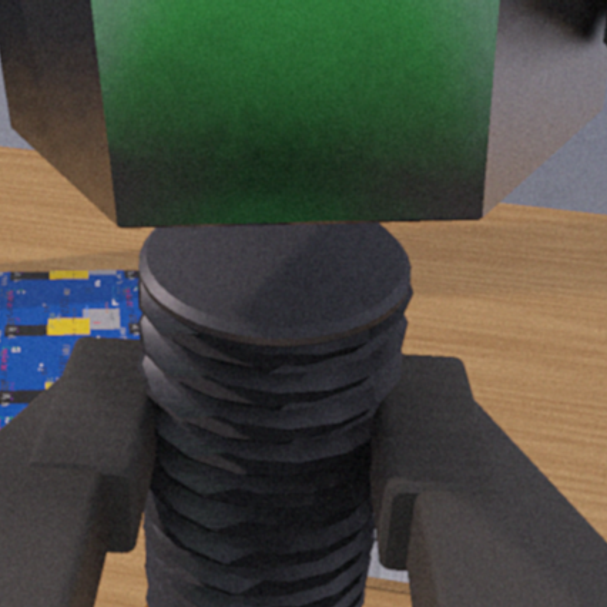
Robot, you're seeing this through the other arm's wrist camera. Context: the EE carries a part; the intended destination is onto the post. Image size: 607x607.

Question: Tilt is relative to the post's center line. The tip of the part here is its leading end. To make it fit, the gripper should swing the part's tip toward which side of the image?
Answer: Left
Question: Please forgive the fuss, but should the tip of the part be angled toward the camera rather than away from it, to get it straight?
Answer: No
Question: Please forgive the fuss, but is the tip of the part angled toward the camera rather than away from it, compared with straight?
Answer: Yes
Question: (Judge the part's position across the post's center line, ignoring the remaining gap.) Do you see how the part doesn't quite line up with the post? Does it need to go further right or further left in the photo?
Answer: It needs to go further left.
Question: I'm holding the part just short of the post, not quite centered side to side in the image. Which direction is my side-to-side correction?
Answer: Leftward.
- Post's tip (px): [275, 253]
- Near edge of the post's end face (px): [269, 326]
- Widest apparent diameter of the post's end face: 258 px
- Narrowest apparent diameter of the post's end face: 134 px
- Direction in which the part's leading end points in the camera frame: [0.05, 0.84, 0.54]
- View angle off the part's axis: 71°
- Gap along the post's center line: 13 mm
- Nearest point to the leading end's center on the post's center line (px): [283, 108]
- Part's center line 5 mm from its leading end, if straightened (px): [304, 57]
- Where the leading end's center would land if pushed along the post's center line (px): [290, 269]
